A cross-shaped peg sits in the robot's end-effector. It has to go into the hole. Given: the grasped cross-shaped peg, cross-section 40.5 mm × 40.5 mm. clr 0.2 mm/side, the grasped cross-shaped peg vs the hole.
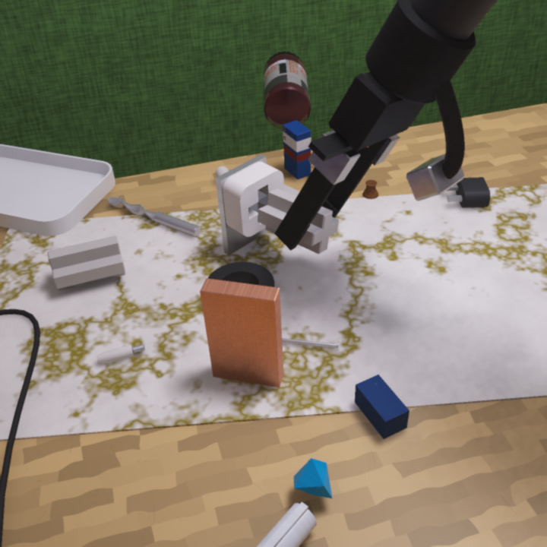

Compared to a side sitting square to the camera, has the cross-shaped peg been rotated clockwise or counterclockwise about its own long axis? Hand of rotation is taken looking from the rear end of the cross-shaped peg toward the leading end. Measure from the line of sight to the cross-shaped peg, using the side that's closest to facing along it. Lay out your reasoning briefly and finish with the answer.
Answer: Across its leading end, its midline runs from [269, 226] to [272, 190]
Square to the camera, that would run from [262, 226] to [278, 190]
So it's rolled about 31° counterclockwise
Final answer: counterclockwise

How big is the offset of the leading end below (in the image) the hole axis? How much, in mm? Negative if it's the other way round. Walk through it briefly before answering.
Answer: Leading end at [270, 208], hole at [264, 204]
Gap along the axis ≈ 8.5 mm
Pushed straight in, it lands at [264, 205]
Its miss has a component of 0.4 px down in the image
Scale that way ≈ 1.02 px/mm
Offset = 0.4 / 1.02 = 0.4 mm
Final answer: +0.4

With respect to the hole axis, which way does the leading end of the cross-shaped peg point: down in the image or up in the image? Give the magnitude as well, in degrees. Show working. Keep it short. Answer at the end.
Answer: Leading end at [270, 208]
50 mm back along its center line: [311, 226]
If it were straight, that would be at [307, 229]
The difference has a component of 4.1 px up in the image
At about 1.07 px/mm, that's 4.1 / 1.07 = 3.8 mm
Its rear end leans asin(3.8 / 50) = 4° that way, so its leading end points down in the image
Final answer: down, 4°

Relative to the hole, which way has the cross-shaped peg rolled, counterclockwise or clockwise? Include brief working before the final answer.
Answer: Across its leading end, its midline runs from [269, 226] to [272, 190]
Matched to the hole, that would run from [271, 224] to [269, 192]
So it's rolled about 11° clockwise
Final answer: clockwise

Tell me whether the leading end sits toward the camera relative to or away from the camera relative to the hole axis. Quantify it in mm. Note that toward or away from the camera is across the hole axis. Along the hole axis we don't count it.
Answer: away, 1.3 mm

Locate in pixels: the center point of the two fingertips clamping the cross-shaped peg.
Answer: [300, 232]

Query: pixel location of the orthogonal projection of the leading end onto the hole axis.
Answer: [270, 208]
